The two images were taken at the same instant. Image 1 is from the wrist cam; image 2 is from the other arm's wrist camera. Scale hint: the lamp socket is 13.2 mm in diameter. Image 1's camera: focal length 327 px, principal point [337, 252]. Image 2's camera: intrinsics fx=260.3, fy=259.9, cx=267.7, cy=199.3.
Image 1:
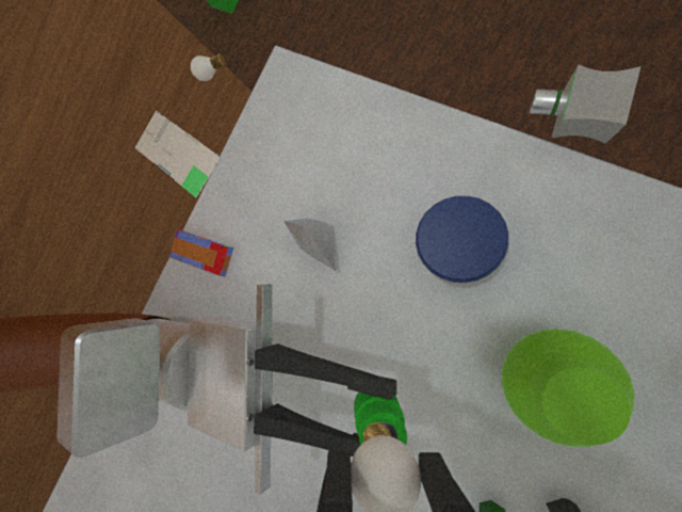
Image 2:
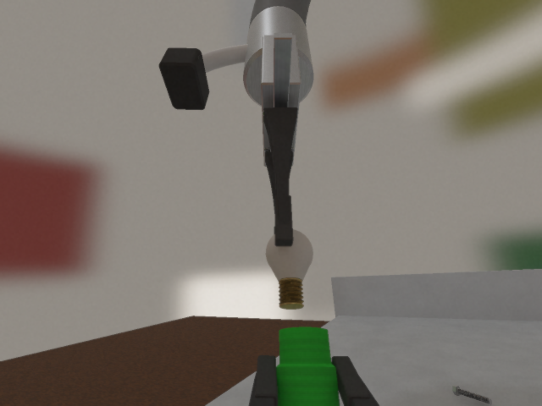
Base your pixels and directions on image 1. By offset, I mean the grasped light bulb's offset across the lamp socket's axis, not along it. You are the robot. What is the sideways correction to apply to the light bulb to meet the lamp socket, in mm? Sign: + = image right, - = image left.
+2.8 mm
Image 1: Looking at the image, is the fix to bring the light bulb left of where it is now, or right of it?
The fix is to bring it right.
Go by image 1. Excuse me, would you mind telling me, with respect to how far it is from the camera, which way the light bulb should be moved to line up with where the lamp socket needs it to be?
Farther from the camera
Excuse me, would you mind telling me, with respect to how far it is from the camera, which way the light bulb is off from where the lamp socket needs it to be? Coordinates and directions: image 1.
Too near the camera
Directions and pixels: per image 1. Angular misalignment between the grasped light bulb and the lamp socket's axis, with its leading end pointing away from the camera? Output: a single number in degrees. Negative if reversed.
0
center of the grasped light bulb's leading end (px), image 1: [376, 435]
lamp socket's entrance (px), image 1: [383, 437]
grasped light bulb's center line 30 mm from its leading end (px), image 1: [386, 482]
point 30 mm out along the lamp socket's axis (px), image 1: [393, 480]
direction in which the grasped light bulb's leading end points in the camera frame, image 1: [0.01, 0.03, 1.00]
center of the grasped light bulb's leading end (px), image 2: [291, 307]
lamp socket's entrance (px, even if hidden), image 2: [303, 330]
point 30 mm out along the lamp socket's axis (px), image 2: [299, 266]
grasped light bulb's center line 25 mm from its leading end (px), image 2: [289, 255]
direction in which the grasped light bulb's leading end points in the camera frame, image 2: [-0.01, 0.83, -0.56]
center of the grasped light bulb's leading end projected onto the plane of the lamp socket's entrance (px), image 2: [292, 329]
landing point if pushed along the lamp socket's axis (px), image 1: [374, 425]
